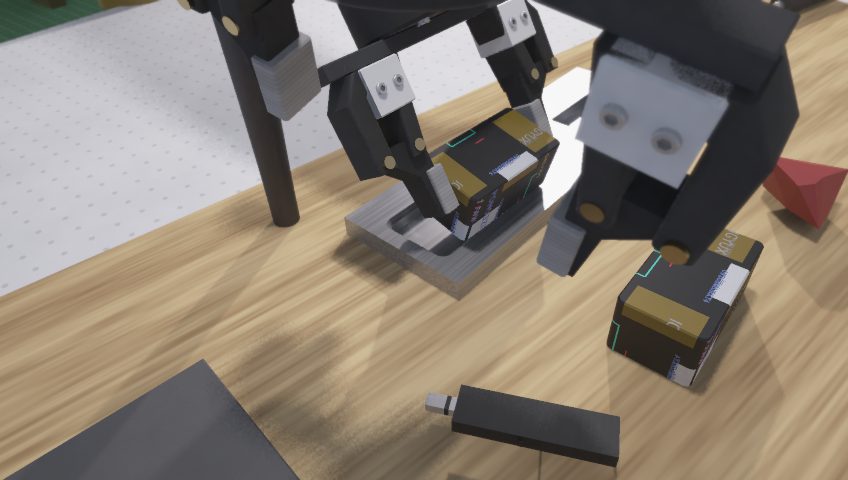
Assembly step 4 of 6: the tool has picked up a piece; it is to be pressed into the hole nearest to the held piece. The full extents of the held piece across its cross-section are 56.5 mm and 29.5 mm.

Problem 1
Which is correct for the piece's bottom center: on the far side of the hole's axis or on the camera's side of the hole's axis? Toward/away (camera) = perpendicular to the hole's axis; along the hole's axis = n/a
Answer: Far side

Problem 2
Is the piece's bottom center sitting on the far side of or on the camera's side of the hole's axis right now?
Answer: Far side

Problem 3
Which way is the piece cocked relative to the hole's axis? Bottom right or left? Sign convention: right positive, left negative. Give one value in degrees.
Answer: -12

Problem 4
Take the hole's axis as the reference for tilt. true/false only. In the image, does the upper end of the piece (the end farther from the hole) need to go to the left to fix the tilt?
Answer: true

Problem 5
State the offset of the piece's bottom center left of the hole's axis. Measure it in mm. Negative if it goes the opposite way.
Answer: -9

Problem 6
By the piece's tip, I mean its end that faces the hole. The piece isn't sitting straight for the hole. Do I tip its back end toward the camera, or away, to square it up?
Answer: Away

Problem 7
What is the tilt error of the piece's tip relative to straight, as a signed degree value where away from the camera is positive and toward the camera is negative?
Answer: +9°
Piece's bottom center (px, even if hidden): (480, 190)
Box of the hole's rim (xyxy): [388, 164, 528, 255]
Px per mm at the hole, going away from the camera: 1.4
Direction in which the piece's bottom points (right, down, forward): [-0.16, 0.64, 0.75]
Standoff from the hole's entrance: 5 mm
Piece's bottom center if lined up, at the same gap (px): (460, 195)
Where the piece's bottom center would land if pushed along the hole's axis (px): (480, 200)
